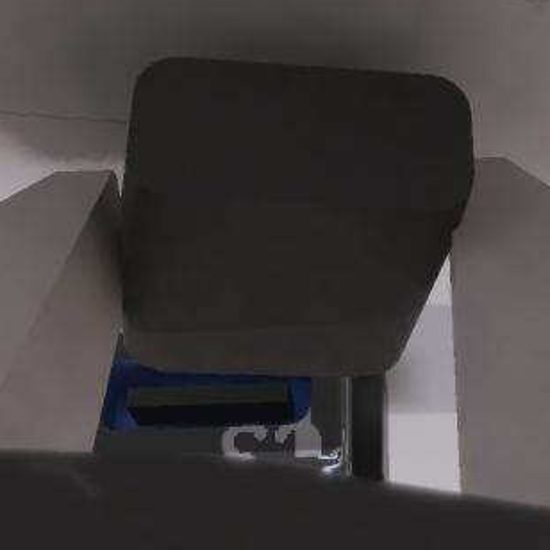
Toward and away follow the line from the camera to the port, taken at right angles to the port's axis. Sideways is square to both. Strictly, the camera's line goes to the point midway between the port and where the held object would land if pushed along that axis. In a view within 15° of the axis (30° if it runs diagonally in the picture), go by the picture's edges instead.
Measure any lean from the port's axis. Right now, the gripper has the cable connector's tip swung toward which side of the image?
Left
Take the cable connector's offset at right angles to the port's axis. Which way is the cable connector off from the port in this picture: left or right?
right
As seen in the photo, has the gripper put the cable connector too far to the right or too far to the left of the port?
It has put it too far to the right.
